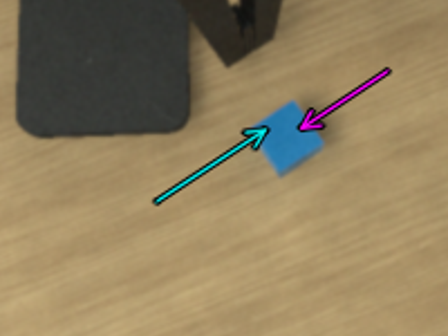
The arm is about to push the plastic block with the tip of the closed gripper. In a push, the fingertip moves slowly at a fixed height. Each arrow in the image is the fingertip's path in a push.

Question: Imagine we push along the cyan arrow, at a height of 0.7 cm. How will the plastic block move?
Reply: It slides, and turns clockwise by about 40° (seen from above).
